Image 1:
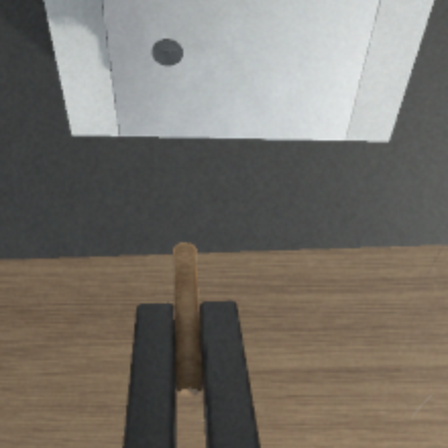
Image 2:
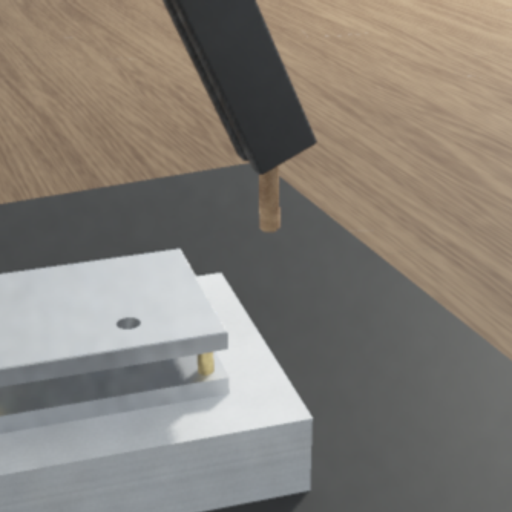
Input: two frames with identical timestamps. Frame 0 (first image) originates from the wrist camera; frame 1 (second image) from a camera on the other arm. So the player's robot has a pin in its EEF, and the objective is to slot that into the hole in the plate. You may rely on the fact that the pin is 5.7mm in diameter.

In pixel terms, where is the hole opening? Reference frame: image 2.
(128, 323)
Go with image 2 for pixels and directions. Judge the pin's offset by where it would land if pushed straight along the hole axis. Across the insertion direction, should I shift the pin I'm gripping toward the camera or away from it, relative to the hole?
I should shift it toward the camera.
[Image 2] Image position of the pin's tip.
(269, 230)
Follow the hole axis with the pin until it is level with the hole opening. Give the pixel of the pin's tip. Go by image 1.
(188, 186)
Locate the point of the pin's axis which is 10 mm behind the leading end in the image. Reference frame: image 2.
(269, 196)
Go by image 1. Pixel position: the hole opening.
(167, 52)
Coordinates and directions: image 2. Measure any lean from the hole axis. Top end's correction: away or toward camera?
toward
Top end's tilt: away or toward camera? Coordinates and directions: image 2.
away
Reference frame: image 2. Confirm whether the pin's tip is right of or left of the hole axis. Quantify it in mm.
41.7 mm right
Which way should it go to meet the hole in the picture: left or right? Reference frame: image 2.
Left
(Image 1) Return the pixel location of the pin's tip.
(184, 246)
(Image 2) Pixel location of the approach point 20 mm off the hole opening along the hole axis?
(123, 260)
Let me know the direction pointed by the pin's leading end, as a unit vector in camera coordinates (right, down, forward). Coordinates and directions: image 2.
[0.04, 0.88, 0.47]
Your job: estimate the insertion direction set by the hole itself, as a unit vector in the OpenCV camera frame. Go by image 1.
[0.05, -0.73, 0.68]
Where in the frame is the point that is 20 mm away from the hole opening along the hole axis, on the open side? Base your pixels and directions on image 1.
(160, 110)
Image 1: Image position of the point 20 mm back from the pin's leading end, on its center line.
(187, 316)
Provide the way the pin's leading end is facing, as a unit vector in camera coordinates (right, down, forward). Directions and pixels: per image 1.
[-0.02, -0.74, 0.68]
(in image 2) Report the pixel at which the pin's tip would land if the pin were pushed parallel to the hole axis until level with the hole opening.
(269, 294)
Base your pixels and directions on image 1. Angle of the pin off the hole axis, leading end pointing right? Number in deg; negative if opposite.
-4
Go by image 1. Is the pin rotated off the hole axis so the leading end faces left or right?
Left
